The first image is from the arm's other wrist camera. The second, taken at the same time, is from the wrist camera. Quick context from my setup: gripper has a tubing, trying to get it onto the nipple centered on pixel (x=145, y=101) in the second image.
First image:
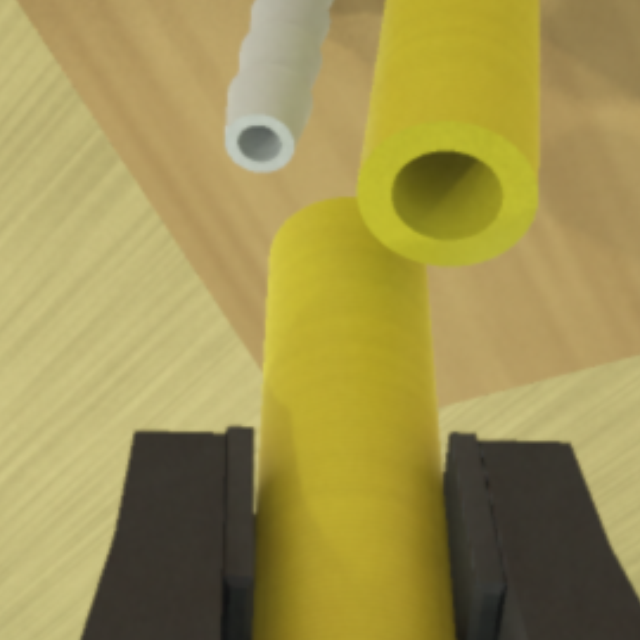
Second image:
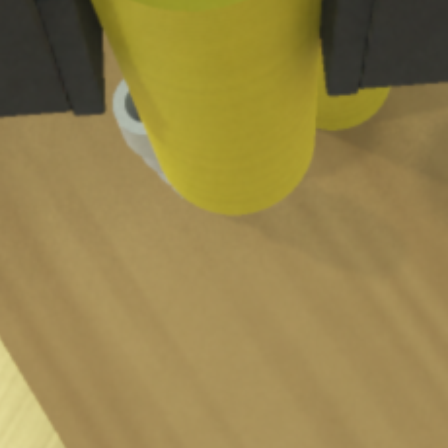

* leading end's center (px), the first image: (347, 258)
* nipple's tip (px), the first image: (259, 143)
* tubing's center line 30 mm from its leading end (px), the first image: (350, 534)
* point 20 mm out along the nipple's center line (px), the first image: (221, 298)
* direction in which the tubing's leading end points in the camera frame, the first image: [0.05, -0.61, 0.79]
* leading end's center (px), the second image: (235, 137)
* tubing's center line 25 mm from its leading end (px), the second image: (216, 27)
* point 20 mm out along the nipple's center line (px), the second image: (86, 30)
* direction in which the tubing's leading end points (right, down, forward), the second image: [0.02, 0.32, 0.95]
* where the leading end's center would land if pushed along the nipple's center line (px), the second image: (246, 155)
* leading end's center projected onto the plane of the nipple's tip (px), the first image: (354, 209)
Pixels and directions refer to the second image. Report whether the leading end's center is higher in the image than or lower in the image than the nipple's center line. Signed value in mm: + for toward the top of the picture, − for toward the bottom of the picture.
-4.9
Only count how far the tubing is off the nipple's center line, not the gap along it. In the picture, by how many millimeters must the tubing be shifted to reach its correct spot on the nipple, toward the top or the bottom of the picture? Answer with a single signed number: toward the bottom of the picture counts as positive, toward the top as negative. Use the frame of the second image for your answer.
-4.9 mm
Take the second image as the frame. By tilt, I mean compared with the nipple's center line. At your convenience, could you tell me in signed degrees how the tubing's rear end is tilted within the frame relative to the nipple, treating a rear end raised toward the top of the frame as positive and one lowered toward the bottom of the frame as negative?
+2°
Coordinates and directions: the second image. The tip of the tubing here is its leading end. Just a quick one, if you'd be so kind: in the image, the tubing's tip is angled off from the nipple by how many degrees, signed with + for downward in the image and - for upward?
+2°
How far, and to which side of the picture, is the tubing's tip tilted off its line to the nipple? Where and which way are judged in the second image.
6° to the left
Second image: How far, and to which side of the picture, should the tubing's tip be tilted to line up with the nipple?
6° to the right
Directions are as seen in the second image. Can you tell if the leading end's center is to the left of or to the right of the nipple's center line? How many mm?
right, 8.8 mm
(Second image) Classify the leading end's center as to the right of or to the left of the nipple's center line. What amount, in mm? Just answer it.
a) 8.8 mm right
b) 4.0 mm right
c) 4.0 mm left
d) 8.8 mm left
a
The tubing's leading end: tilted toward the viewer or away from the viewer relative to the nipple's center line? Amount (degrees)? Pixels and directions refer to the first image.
away, 2°
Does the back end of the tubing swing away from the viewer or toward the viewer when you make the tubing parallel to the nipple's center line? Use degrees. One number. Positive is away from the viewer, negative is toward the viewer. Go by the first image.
2
